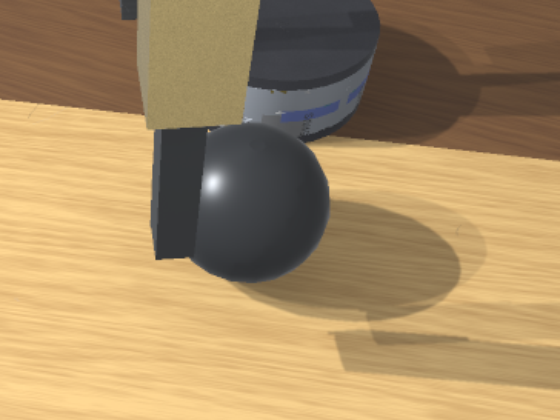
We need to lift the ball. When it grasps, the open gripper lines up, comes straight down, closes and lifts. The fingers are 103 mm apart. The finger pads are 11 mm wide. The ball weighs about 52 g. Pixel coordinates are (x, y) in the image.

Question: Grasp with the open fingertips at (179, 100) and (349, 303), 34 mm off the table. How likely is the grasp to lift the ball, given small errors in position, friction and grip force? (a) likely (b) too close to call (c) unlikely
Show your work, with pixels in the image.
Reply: Way in: clear.
The fingers overlap it by 21 mm from their tips.
Width at the pads: 52 mm
Once gripped, the pads press on it about 10° from head-on.
Weight: about 52 g
Center of mass: (247, 202), 1 mm horizontally from the middle of where it's gripped
The pads can hold that.
Answer: a
